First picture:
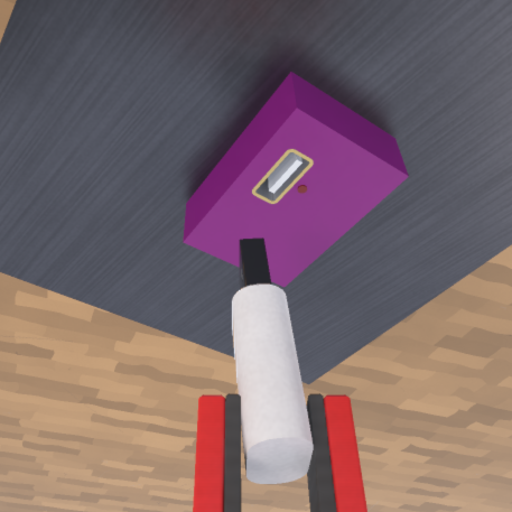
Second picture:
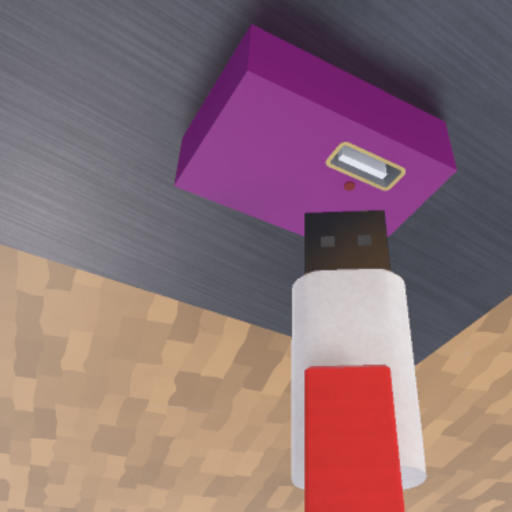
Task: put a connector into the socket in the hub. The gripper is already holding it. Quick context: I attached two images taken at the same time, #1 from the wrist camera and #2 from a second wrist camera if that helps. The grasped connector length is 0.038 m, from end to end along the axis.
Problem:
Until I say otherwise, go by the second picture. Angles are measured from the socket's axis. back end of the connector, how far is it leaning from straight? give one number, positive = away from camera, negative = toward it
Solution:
+4°

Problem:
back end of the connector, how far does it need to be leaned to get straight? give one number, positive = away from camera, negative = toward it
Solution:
-4°

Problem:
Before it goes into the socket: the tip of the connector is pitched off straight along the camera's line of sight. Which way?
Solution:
Toward the lens

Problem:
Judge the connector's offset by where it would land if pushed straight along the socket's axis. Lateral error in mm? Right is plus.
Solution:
-4 mm

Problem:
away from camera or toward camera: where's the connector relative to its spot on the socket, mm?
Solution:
toward camera, 7 mm

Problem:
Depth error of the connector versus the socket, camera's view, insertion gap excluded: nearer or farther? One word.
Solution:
nearer

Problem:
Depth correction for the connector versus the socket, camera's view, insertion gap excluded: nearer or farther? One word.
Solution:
farther

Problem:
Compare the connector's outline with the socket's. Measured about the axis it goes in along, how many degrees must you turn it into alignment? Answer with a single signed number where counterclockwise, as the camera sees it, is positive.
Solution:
-34 degrees

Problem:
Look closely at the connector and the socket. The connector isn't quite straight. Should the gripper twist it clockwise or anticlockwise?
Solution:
clockwise

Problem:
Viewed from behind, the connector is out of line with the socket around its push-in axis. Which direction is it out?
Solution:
Counterclockwise
